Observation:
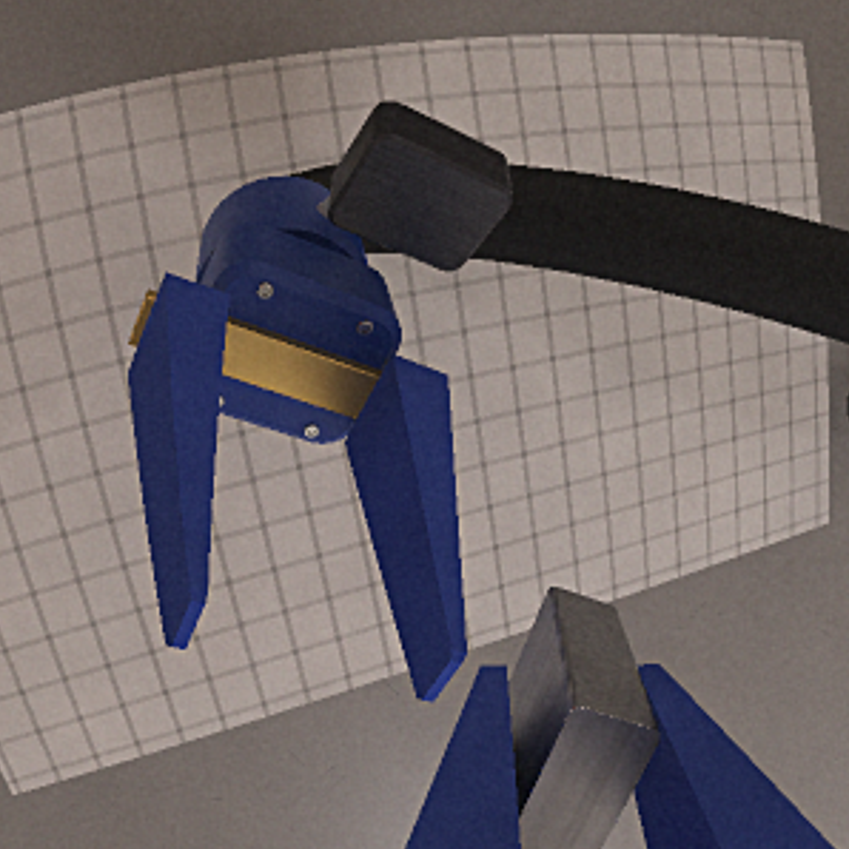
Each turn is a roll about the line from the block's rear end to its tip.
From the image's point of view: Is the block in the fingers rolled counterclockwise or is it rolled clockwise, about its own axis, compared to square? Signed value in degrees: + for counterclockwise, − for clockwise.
-20
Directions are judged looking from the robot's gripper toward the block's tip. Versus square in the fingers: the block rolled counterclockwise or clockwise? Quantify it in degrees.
20° clockwise
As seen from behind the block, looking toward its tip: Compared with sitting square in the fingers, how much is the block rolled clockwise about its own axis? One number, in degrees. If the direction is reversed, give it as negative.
20
